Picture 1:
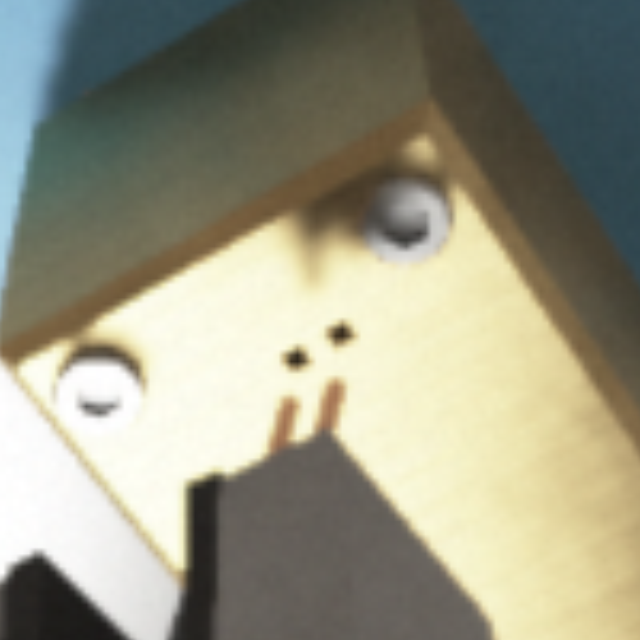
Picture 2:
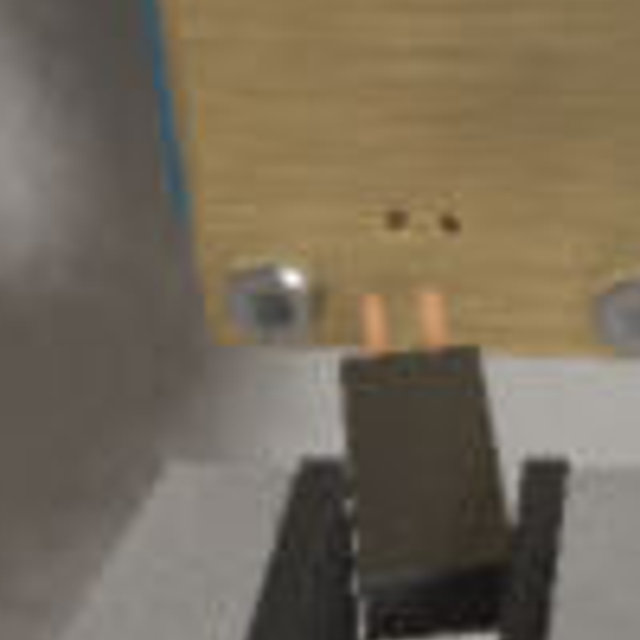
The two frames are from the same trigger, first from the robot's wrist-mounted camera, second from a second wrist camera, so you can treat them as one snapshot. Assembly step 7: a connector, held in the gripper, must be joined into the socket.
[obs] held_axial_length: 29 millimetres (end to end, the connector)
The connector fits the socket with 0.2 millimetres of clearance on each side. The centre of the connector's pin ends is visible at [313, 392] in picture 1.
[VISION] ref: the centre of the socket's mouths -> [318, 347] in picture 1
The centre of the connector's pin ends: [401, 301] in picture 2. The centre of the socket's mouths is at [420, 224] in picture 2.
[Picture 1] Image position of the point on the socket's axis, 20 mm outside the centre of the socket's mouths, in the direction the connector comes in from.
[328, 515]

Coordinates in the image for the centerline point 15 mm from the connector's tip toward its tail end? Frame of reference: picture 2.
[419, 447]

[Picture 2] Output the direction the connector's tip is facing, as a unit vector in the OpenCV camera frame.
[-0.16, -0.60, 0.79]

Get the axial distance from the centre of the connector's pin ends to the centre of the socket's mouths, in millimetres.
7.0

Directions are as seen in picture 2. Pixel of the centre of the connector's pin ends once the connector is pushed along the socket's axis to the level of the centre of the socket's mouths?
[422, 237]

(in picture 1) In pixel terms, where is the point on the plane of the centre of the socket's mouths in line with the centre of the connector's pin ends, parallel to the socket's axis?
[310, 337]

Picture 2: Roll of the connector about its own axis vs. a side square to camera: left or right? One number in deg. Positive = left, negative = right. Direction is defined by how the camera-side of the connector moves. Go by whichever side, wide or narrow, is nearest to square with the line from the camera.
-2

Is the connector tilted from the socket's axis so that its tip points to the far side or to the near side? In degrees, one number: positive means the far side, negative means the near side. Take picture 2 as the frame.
7

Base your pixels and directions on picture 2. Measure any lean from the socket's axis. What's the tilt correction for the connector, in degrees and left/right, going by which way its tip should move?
13° right

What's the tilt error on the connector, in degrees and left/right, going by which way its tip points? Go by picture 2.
13° left

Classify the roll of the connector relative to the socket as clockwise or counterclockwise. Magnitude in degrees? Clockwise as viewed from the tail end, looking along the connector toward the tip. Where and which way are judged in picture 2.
1 degree clockwise

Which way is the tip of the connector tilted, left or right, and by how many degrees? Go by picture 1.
Right, 12 degrees
